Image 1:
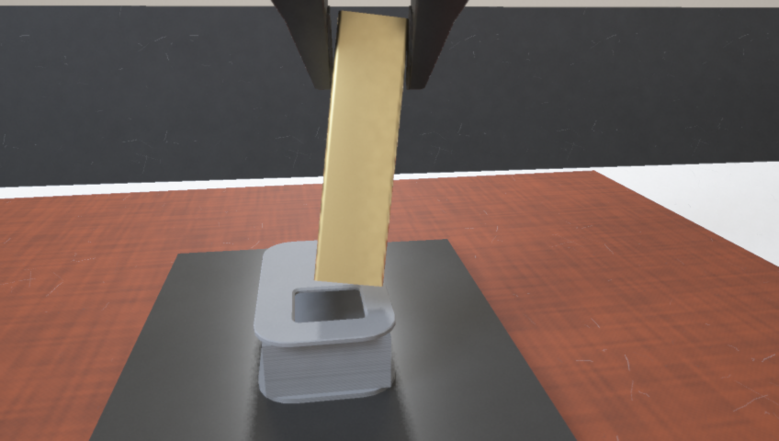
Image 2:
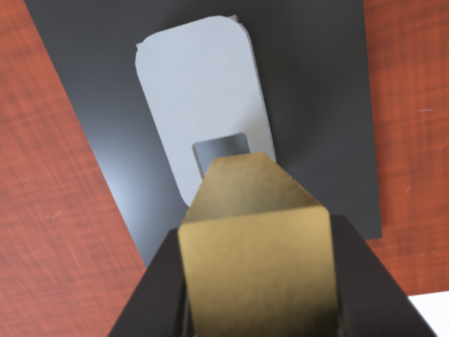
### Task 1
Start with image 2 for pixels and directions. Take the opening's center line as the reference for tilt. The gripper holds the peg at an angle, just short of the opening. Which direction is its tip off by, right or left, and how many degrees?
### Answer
Left, 2 degrees
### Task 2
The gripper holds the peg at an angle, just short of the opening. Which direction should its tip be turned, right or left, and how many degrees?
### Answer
Right, 2 degrees
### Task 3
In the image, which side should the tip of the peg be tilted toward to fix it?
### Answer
Right
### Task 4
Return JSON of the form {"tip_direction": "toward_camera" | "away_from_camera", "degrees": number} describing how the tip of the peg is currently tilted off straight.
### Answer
{"tip_direction": "away_from_camera", "degrees": 17}
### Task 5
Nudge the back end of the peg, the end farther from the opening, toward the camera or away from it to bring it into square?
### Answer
Away from it
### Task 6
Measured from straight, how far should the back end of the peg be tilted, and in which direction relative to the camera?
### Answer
17°, away from the camera
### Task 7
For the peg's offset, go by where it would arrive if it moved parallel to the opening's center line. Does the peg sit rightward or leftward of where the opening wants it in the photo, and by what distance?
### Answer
Rightward, 9.1 mm
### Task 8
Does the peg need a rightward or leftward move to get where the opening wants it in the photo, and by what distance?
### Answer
Leftward, 9.1 mm
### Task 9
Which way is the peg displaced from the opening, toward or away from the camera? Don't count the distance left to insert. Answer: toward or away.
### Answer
away
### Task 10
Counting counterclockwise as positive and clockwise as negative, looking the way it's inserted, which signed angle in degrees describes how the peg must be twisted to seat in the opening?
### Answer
6°
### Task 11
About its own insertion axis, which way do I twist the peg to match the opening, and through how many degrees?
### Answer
Counterclockwise, through 6 degrees.
